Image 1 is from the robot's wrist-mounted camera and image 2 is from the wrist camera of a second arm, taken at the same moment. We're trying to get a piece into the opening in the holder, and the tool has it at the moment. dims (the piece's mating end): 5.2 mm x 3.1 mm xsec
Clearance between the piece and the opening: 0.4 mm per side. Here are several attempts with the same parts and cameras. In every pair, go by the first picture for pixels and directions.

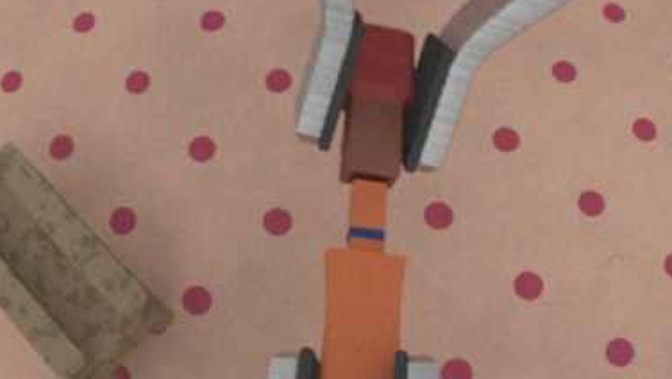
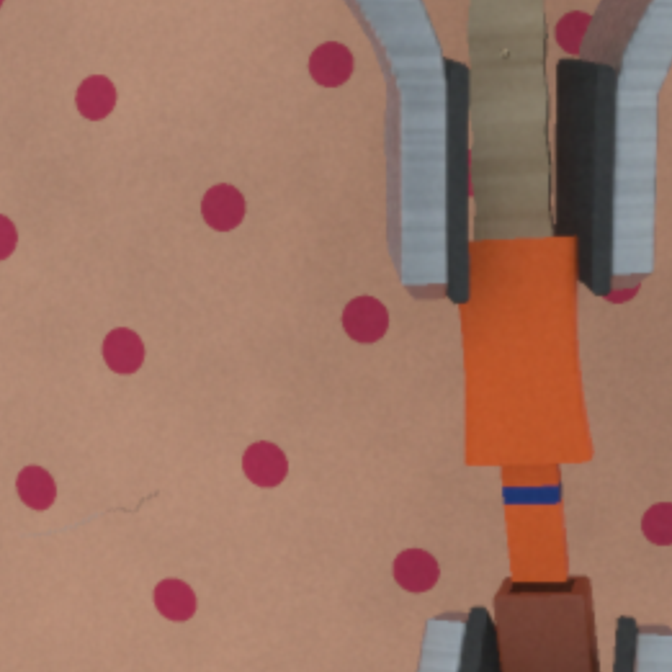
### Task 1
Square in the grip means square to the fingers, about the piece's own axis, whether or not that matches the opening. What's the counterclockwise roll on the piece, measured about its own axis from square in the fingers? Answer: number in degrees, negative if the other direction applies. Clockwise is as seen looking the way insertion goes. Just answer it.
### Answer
-20
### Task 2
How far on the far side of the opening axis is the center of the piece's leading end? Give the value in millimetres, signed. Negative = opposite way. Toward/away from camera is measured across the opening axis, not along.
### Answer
0.1
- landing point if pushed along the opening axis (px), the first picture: (369, 179)

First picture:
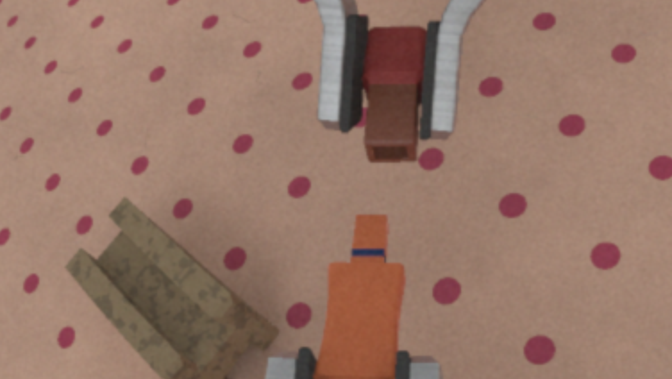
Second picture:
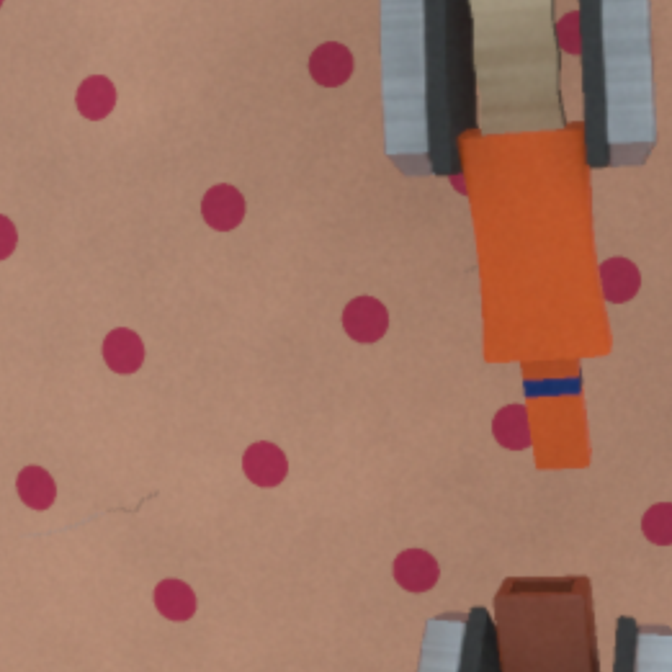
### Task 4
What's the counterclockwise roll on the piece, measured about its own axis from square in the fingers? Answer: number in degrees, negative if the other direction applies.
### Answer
0
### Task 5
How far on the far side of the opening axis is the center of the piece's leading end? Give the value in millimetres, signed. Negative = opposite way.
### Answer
3.7
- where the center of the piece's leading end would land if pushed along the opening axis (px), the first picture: (377, 163)

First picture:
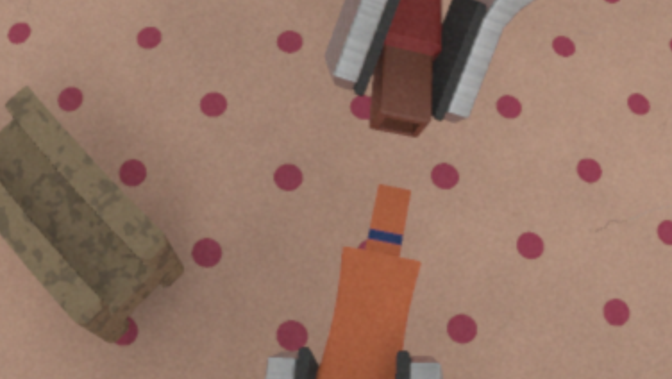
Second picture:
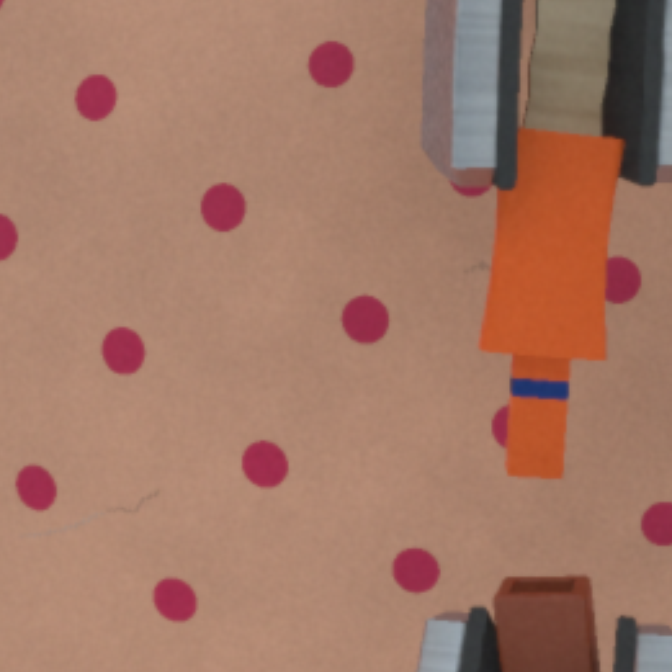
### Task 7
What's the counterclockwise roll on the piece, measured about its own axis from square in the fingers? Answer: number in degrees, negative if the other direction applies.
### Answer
-11
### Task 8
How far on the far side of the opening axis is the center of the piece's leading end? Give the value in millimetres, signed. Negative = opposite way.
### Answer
1.5
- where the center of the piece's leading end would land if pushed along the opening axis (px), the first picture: (396, 130)

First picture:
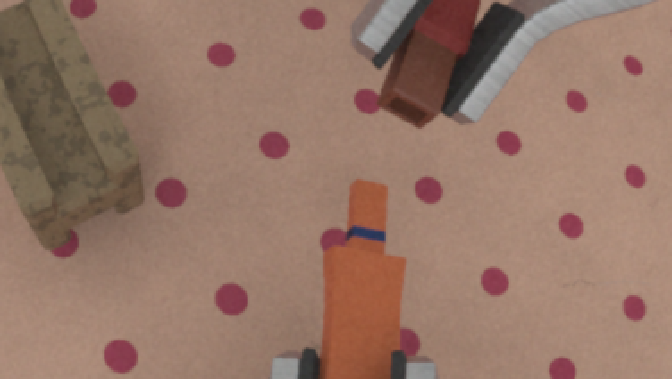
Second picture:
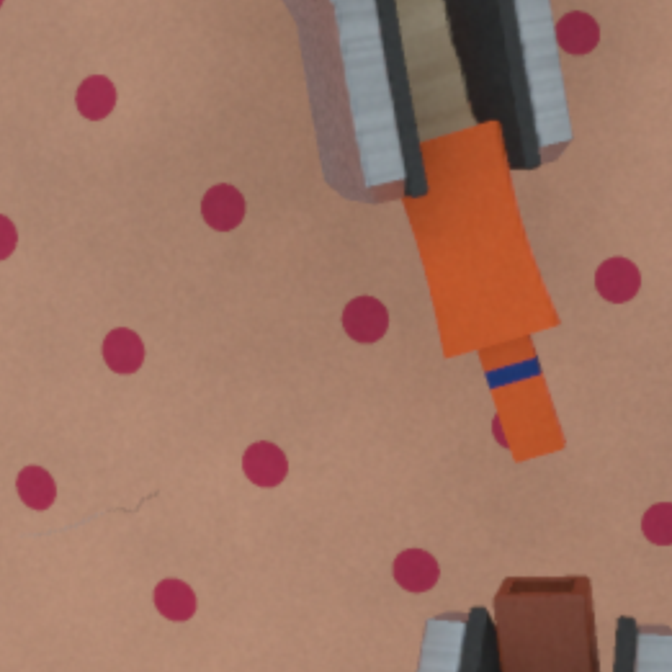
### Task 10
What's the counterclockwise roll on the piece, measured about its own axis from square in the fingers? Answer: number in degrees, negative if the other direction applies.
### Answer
-30
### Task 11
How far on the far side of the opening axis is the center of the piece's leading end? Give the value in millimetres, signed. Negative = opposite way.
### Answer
5.4
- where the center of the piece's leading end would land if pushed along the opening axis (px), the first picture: (389, 123)

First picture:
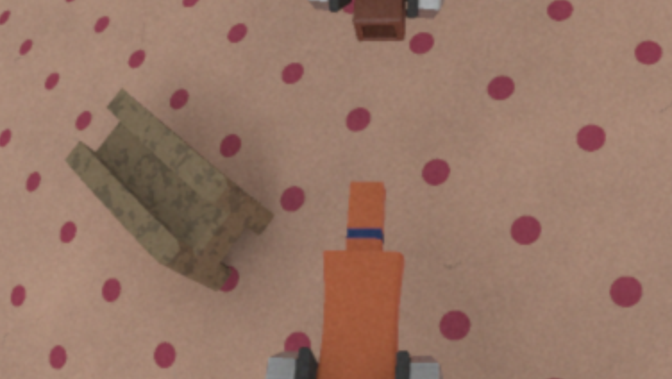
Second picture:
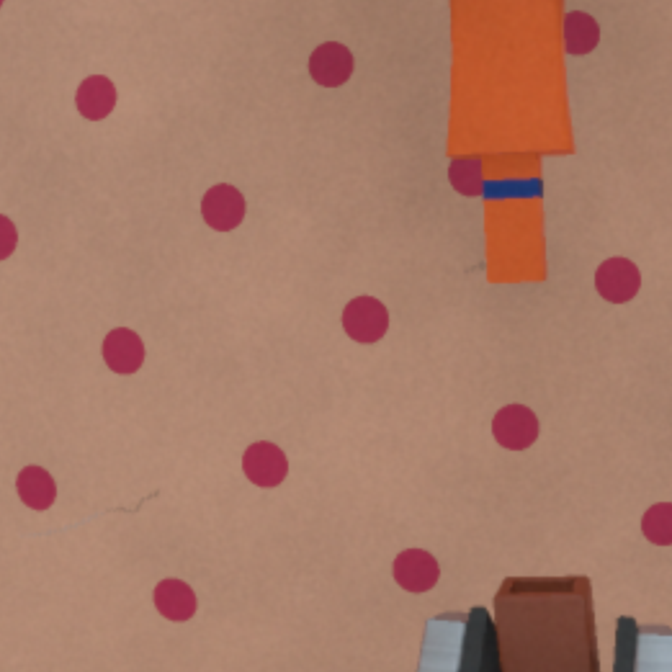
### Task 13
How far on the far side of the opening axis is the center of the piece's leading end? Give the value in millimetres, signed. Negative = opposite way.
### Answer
0.0
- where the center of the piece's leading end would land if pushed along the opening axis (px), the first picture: (378, 31)

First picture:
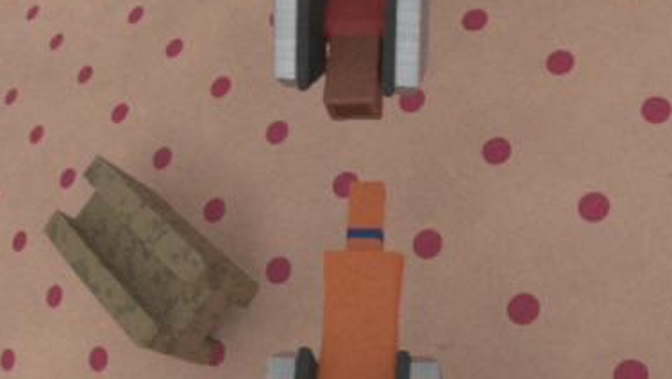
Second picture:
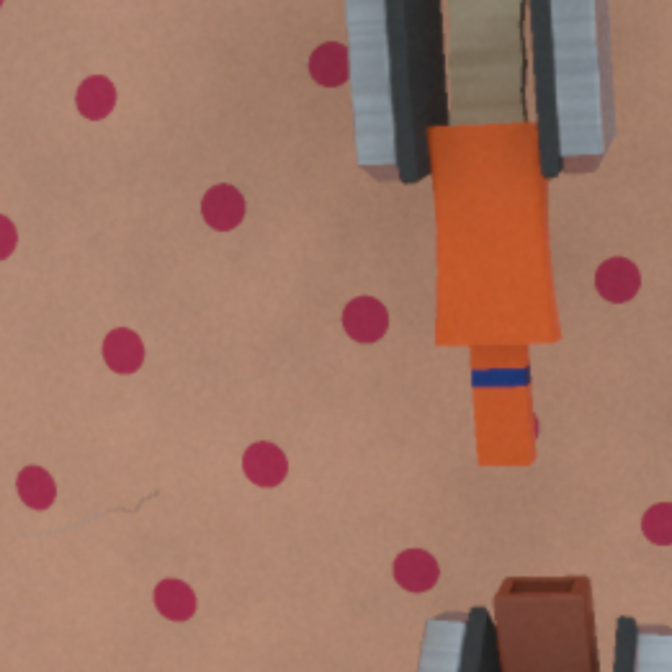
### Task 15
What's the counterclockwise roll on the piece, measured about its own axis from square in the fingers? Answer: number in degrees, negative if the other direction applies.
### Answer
0
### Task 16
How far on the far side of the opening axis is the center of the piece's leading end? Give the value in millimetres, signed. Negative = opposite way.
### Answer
2.2
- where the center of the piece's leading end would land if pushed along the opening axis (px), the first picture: (372, 119)
